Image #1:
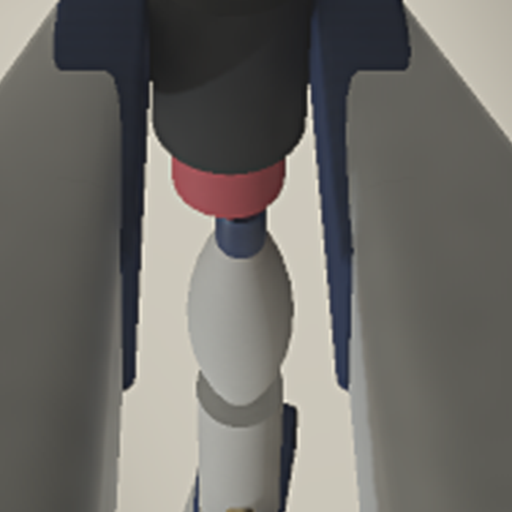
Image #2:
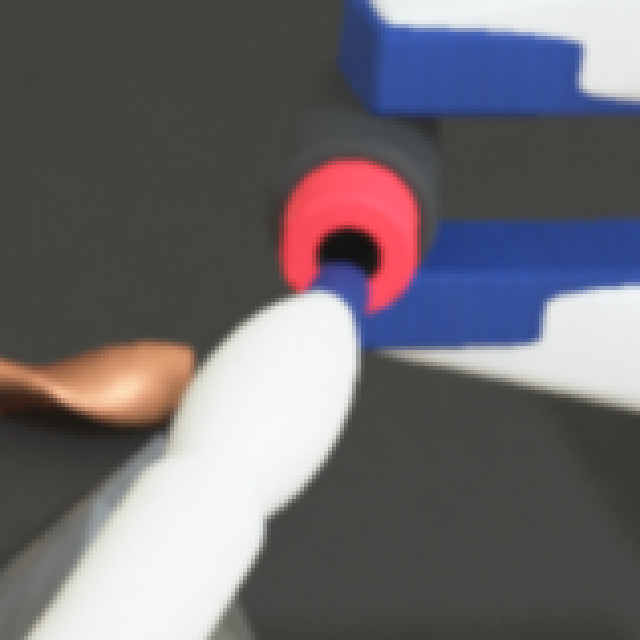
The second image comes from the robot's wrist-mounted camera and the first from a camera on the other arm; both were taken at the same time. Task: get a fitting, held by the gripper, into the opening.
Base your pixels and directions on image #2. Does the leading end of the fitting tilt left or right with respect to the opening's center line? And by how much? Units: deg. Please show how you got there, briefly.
Leading end at (342, 288)
30 mm back along its center line: (215, 486)
If it were straight, that would be at (325, 499)
The difference has a component of 110.1 px left
At about 17.16 px/mm, that's 110.1 / 17.16 = 6.4 mm
Its rear end leans asin(6.4 / 30) = 12° that way, so its leading end points right
=> 12° right

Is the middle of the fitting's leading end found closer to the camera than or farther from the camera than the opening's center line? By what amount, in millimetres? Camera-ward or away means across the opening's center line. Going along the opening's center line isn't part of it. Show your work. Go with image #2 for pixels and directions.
Image #2: leading end at (342, 288), opening at (348, 257)
Image #1: leading end at (240, 202), opening at (228, 178)
Let g be the gap along the axis, d the offset away from image #2's camera, and s the offset to the right in image #2
s ≈ -0.2 mm
In image #2 it looks 2.2 mm out along the axis: 0.41 g + 0.91 d = 2.2
In image #1 it looks 1.9 mm out along the axis: 0.67 g + 0.01 d + 0.74 s = 1.9
Solving: g = 3.0 mm, d = 1.0 mm
=> 1.0 mm farther
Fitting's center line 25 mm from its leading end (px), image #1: (240, 341)
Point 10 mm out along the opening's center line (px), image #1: (227, 261)
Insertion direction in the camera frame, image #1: [0.00, -0.80, -0.60]
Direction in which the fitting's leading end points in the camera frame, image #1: [-0.01, -0.66, -0.75]
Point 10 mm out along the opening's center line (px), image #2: (343, 319)
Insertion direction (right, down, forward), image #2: [0.17, -0.44, 0.89]
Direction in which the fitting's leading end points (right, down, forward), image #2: [0.37, -0.41, 0.83]
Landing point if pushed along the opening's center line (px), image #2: (343, 270)
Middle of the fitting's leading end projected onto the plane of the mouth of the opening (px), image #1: (241, 176)

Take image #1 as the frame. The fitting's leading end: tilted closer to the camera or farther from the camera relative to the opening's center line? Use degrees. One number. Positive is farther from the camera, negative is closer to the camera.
-12

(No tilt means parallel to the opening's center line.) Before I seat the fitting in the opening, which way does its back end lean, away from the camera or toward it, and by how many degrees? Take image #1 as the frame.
Away from the camera, by 12 degrees.

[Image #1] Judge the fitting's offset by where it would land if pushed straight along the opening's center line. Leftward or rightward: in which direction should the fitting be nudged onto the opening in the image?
Leftward

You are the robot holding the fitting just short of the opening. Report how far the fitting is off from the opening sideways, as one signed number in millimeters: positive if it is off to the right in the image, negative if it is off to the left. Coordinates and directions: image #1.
+1.0 mm
